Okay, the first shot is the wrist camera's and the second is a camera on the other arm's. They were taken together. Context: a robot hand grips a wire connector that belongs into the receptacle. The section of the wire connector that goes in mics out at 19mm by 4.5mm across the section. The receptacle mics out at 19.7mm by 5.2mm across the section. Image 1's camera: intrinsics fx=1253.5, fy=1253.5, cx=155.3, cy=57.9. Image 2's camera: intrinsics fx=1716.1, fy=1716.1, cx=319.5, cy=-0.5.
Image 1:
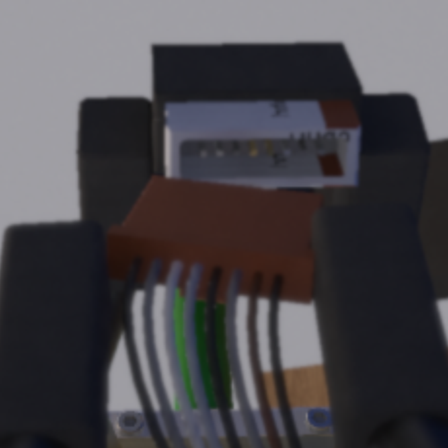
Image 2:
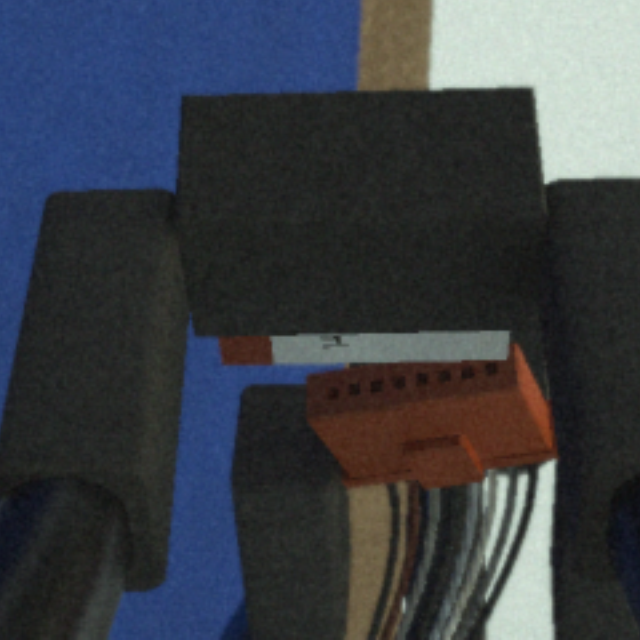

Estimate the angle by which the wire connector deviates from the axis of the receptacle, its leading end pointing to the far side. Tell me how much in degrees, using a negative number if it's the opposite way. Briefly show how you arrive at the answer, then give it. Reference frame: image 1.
Leading end at (236,202)
10 mm back along its center line: (219,241)
If it were straight, that would be at (244,248)
The difference has a component of 9.6 px to the near side
At about 8.55 px/mm, that's 9.6 / 8.55 = 1.1 mm
Its back end leans asin(1.1 / 10) = 6° that way, so its leading end points to the far side
So: 6
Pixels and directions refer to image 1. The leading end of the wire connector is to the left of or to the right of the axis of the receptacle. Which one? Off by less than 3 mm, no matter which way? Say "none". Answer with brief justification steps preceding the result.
Leading end at (236,202), receptacle at (263,158)
Gap along the axis ≈ 10.5 mm
Pushed straight in, it lands at (230,160)
Its miss has a component of 33.0 px left
Scale that way ≈ 8.53 px/mm
Offset = 33.0 / 8.53 = 3.9 mm
So: left
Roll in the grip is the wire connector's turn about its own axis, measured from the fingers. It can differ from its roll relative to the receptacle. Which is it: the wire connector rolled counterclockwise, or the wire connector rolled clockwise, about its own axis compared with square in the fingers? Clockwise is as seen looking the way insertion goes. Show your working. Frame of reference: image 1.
Across its leading end, its midline runs from (152,192) to (323,212)
Square in the fingers, that would run from (153,199) to (323,205)
So it's rolled about 5° clockwise
So: clockwise
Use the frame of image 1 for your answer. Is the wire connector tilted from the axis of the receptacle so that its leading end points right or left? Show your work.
Leading end at (236,202)
10 mm back along its center line: (219,241)
If it were straight, that would be at (244,248)
The difference has a component of 23.1 px left
At about 9.78 px/mm, that's 23.1 / 9.78 = 2.4 mm
Its back end leans asin(2.4 / 10) = 14° that way, so its leading end points right
So: right
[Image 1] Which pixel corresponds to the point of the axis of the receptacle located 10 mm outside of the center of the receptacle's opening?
(272,198)
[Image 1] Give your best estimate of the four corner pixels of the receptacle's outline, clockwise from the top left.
(179,139), (348,137), (345,177), (179,179)
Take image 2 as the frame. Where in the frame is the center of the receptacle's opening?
(363,320)
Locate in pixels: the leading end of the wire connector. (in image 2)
(410,381)
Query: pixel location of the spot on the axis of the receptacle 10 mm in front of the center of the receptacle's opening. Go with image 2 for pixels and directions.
(364,377)
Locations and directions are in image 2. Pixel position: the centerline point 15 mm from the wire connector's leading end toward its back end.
(449,443)
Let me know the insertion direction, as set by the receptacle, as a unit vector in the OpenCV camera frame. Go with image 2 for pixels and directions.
[-0.03, -0.64, -0.77]
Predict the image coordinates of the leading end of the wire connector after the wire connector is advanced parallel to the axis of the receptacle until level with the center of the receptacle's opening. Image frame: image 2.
(411,320)
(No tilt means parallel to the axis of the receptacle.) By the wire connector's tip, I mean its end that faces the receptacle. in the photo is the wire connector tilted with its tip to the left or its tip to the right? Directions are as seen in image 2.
left
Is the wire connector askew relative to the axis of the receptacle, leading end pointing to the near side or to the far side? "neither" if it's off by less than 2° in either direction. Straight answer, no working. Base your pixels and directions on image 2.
near side
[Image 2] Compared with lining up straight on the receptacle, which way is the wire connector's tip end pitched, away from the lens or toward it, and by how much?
Toward the lens, 4°
